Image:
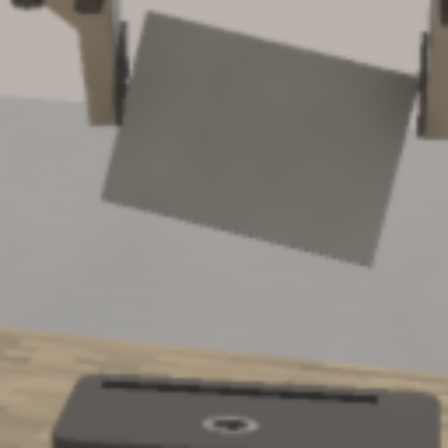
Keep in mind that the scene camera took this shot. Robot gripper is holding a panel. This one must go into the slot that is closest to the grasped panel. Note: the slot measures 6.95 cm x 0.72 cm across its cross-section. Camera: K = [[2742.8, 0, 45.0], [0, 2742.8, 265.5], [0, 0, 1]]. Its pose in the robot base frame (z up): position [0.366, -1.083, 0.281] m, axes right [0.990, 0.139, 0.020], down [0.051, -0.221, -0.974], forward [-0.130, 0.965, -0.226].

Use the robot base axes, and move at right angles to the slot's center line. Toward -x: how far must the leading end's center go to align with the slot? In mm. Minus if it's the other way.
-2.2

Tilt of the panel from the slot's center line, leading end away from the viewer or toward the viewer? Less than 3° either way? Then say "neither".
toward

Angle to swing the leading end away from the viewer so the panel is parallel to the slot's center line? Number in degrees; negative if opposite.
5

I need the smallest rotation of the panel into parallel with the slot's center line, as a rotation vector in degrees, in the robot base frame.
[6, -12, 0]

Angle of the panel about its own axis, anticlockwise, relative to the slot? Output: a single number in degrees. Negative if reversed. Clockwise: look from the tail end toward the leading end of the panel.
1

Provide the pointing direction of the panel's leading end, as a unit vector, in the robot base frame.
[-0.20, -0.10, -0.97]

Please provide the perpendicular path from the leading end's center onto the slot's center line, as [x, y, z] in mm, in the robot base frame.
[2.2, 0.5, 0.0]

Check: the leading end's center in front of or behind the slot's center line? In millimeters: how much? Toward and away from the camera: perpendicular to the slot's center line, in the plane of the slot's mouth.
Unclear from this view: somewhere between 4.0 mm in front and 10.0 mm behind. A closer look or another angle would help.

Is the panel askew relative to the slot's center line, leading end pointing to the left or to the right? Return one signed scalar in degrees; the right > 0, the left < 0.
-12

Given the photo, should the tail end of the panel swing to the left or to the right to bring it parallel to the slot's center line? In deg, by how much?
left, 12°
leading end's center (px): [236, 232]
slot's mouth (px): [239, 391]
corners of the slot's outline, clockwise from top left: [104, 380], [377, 395], [377, 403], [100, 387]
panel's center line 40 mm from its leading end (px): [275, 76]
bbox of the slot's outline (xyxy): [100, 380, 377, 403]
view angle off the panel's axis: 83°
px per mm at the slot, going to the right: 4.0
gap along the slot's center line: 41.2 mm
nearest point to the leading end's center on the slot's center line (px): [245, 232]
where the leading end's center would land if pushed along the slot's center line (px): [230, 391]
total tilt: 13°
